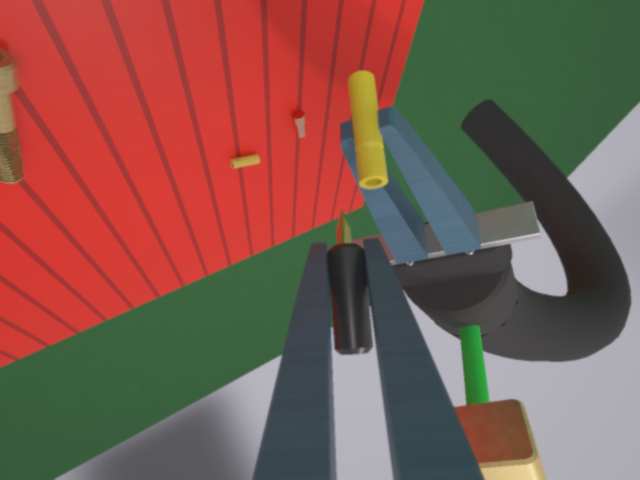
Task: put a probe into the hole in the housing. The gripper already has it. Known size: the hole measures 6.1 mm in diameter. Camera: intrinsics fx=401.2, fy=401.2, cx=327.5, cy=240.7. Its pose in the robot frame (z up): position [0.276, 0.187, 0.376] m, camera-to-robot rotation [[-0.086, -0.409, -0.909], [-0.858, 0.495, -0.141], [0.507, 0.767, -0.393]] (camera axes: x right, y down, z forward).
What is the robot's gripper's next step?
Swing the probe's tail end 4° nearer to the camera, pivoting on its tip. Shift the probe 12 mm to the right and 17 mm nearer to the camera. Then guide it straight in.
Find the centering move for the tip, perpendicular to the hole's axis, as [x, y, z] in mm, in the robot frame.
[17.1, -9.6, 7.3]
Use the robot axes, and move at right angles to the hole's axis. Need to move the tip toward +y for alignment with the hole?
no
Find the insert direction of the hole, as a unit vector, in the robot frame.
[0.12, -0.45, -0.89]
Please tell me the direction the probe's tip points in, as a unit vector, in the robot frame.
[0.19, -0.45, -0.87]
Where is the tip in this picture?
(342, 209)
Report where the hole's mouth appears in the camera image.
(373, 182)
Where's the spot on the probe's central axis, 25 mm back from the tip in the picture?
(347, 273)
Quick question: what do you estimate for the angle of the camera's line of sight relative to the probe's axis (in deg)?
72
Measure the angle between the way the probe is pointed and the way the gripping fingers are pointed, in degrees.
38
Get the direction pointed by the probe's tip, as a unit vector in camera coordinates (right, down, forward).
[-0.07, -0.97, 0.24]
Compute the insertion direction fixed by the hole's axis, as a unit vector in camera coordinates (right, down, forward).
[-0.08, -0.95, 0.30]
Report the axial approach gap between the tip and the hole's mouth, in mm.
2
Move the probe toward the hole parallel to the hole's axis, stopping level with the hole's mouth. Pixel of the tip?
(341, 204)
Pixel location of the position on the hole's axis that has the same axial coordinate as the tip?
(374, 187)
